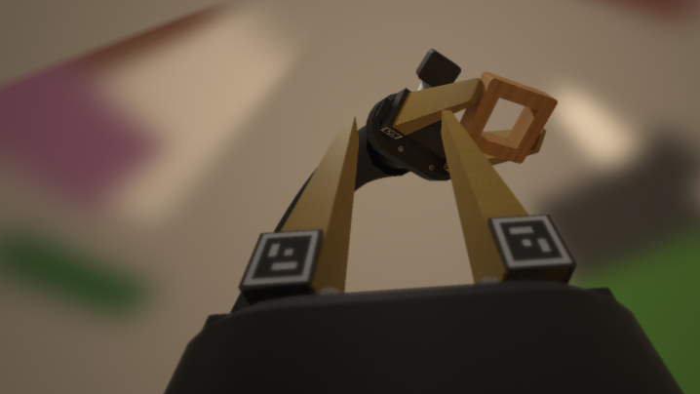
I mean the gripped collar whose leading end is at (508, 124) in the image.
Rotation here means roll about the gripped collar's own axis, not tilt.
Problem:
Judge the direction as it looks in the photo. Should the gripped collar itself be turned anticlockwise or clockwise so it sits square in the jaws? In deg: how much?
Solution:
16° clockwise

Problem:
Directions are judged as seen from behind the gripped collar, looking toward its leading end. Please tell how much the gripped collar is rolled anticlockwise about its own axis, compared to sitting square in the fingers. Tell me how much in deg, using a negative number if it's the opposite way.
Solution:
-16

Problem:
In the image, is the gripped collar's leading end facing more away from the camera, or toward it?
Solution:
toward

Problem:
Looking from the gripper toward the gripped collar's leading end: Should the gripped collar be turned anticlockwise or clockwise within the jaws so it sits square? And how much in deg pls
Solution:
16° anticlockwise
